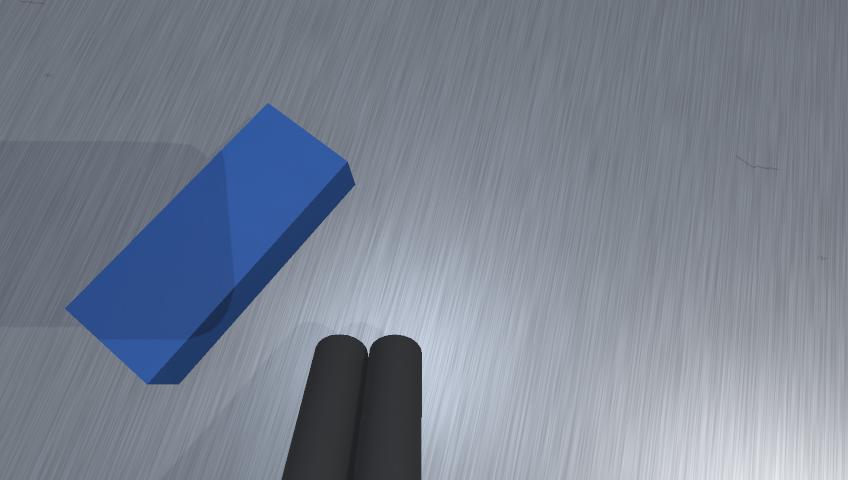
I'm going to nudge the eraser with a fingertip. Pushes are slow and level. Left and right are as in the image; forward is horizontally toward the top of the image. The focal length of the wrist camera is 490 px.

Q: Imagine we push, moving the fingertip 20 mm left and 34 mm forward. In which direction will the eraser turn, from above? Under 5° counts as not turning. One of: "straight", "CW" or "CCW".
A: CCW

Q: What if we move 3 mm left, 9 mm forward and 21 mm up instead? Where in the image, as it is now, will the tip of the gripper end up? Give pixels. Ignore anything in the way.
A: (335, 292)

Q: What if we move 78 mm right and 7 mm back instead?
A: (783, 397)
